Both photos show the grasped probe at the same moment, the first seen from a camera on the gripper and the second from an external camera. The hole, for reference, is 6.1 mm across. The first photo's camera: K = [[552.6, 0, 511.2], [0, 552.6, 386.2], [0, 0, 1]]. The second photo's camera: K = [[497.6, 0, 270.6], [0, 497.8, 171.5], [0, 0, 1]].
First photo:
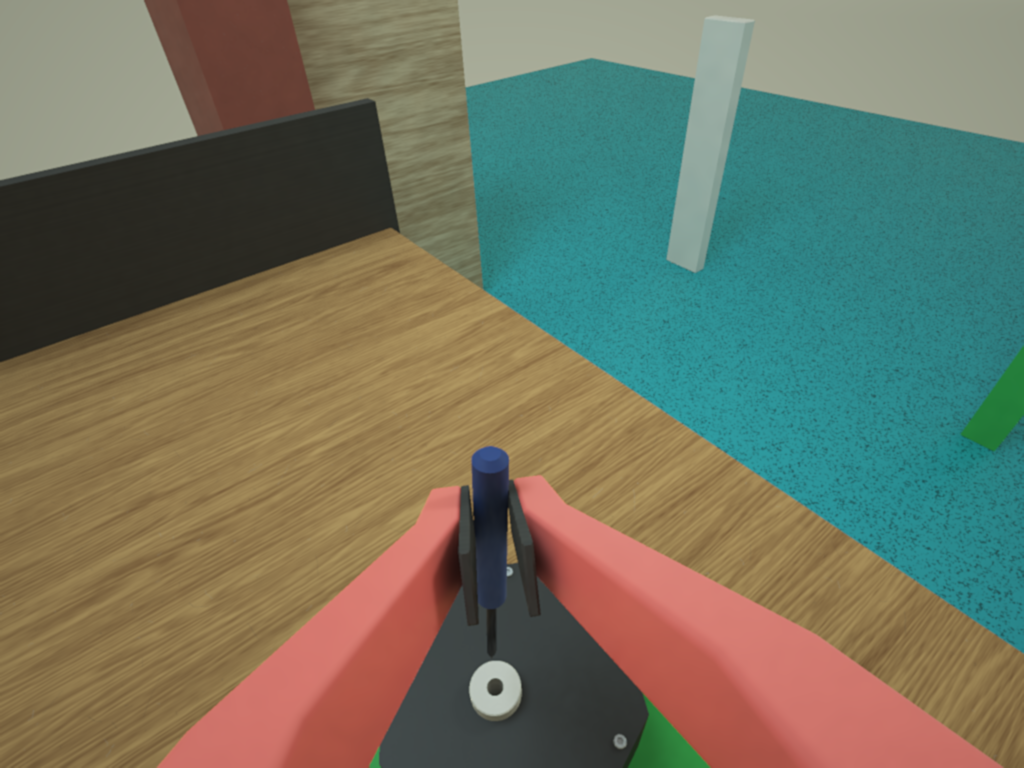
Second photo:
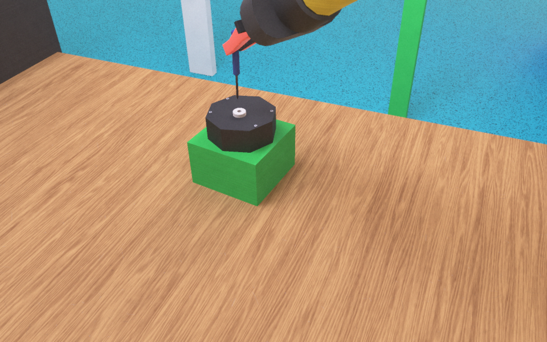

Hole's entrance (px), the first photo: [495, 687]
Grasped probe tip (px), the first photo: [491, 658]
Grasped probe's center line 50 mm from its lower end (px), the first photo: [491, 568]
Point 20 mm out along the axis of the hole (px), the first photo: [491, 663]
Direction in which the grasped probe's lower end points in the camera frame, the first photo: [-0.02, 0.80, 0.60]
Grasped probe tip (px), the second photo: [237, 99]
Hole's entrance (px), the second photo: [239, 111]
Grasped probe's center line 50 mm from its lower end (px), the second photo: [236, 64]
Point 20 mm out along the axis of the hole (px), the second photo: [238, 98]
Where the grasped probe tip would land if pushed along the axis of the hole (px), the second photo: [238, 110]
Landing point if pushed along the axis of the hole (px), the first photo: [494, 678]
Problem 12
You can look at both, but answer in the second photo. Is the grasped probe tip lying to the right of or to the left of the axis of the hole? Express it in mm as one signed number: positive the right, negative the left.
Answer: -1.3
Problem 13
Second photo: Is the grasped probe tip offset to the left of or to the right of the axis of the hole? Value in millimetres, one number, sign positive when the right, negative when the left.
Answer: -1.3
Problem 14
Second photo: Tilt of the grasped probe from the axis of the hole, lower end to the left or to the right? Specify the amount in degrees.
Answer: Left, 1.2°
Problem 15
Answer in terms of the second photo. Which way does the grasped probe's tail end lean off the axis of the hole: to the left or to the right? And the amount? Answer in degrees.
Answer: Right, 1.2°
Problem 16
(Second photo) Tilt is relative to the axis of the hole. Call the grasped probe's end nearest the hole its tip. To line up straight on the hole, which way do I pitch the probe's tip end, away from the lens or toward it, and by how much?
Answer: Away from the lens, 5.7°
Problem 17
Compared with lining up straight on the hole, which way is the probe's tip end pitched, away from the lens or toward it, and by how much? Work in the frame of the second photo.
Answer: Toward the lens, 5.7°
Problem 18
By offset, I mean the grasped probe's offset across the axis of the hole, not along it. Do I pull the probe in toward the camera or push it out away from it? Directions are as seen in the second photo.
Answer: Pull it in toward the camera, 2.5 mm.
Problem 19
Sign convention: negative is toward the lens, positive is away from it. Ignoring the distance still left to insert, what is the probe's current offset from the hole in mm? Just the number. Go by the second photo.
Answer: 2.5
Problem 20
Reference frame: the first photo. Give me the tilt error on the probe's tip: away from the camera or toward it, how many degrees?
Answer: Toward the camera, 4.0°
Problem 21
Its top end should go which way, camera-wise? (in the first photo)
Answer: Toward the camera.
